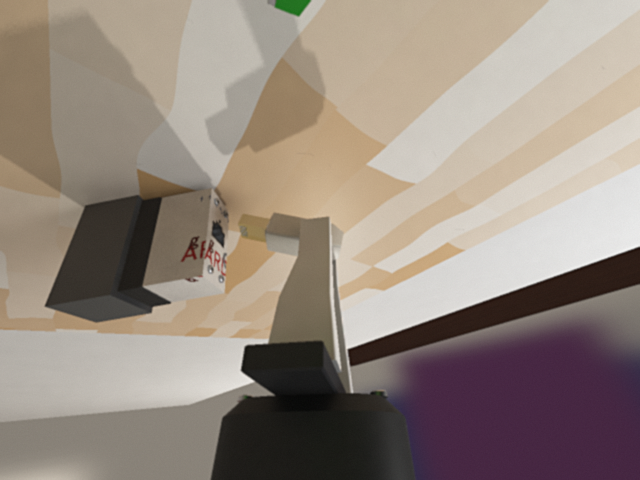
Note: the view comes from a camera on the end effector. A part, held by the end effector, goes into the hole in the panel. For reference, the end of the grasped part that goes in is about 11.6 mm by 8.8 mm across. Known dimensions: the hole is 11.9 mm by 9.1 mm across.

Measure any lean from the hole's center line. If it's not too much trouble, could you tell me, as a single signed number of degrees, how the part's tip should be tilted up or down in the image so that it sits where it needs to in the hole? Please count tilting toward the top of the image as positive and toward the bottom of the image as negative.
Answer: -21°
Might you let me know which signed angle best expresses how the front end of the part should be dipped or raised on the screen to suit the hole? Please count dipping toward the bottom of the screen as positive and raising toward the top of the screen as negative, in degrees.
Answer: +21°
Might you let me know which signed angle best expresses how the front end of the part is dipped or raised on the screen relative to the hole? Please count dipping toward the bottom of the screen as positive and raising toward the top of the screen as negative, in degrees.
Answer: -21°
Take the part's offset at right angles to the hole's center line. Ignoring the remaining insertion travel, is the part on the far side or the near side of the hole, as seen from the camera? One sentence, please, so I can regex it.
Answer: It is on the near side.
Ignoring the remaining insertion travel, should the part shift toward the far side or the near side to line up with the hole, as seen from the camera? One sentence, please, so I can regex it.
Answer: It should shift toward the far side.
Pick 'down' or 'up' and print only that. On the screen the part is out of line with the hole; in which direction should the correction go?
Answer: down
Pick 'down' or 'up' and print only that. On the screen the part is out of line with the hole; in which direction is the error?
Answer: up
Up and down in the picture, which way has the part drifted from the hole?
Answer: Up
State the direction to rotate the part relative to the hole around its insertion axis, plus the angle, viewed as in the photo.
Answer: counterclockwise, 8°
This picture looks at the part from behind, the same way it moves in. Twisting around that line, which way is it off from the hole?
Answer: Clockwise.
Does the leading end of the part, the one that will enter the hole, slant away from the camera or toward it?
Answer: away
